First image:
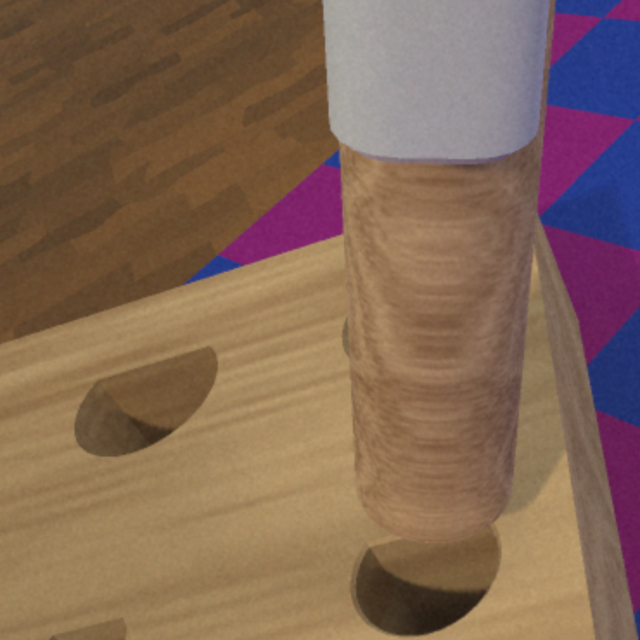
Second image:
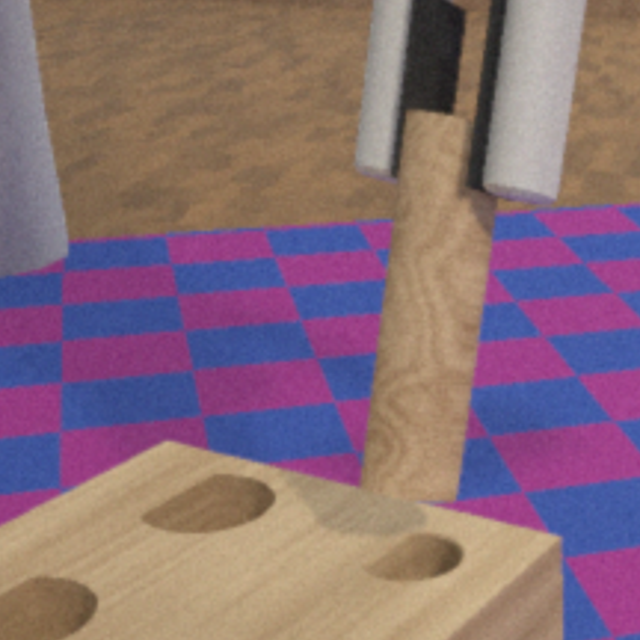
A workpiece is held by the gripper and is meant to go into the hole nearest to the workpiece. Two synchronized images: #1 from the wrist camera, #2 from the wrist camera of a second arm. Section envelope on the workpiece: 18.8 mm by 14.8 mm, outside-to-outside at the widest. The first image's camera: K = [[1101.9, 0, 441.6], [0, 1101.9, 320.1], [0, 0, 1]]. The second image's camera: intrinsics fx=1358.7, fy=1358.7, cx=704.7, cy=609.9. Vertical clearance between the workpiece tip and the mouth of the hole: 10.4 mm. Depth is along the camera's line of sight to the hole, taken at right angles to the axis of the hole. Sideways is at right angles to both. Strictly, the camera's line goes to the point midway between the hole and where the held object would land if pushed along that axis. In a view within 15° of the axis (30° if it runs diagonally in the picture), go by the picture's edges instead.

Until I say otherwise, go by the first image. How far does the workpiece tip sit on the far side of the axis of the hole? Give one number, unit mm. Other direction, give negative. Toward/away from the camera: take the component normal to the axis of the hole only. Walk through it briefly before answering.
The first image: bottom at [434, 480], hole at [424, 565]
The second image: bottom at [407, 492], hole at [411, 555]
Let g be the gap along the axis, d the offset away from the first image's camera, and s the offset to the right in the first image
s ≈ 6.2 mm
In the first image it looks 7.8 mm out along the axis: 0.66 g + 0.75 d - 0.03 s = 7.8
In the second image it looks 0.1 mm across the axis (right is positive): -0.97 d + 0.23 s = 0.1
Solving: g = 10.5 mm, d = 1.4 mm
Answer: 1.4

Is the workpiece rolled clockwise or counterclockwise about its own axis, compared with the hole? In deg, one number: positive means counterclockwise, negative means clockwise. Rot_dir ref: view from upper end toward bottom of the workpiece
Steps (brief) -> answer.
Across its bottom, its midline runs from [356, 479] to [511, 481]
Matched to the hole, that would run from [355, 481] to [511, 480]
So it's rolled about 2° clockwise
Answer: -2

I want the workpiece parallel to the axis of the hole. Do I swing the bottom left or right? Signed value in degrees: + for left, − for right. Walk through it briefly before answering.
Bottom at [434, 480]
30 mm back along its center line: [438, 283]
If it were straight, that would be at [332, 300]
The difference has a component of 98.2 px right
At about 9.72 px/mm, that's 98.2 / 9.72 = 10.1 mm
Its upper end leans asin(10.1 / 30) = 20° that way, so its bottom points left
Answer: -20
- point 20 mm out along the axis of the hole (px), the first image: [362, 464]
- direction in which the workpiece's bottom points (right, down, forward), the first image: [-0.02, 0.76, 0.64]
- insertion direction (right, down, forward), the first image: [0.34, 0.71, 0.62]
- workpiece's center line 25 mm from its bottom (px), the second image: [424, 361]
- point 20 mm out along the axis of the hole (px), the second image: [403, 460]
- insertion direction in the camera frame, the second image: [-0.04, 0.86, 0.52]
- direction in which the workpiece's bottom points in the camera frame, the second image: [-0.17, 0.97, 0.19]
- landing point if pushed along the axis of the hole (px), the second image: [411, 540]
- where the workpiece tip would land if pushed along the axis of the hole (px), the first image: [462, 531]
